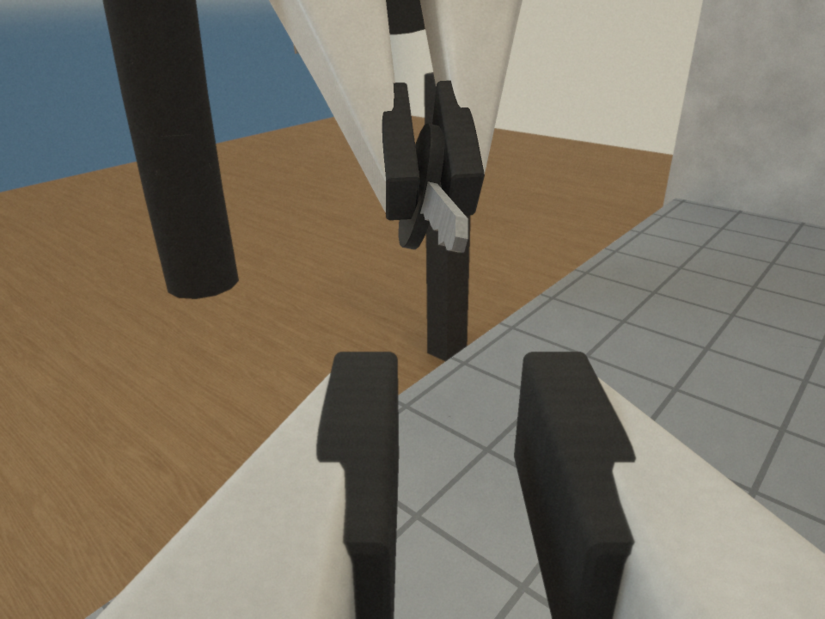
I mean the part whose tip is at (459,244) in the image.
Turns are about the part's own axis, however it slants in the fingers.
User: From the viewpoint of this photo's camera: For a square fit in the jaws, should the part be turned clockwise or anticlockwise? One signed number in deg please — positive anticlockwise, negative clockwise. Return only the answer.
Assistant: +15
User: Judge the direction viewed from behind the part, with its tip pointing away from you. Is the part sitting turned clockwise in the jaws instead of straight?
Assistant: no
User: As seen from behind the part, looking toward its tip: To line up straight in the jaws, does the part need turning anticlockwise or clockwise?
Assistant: clockwise
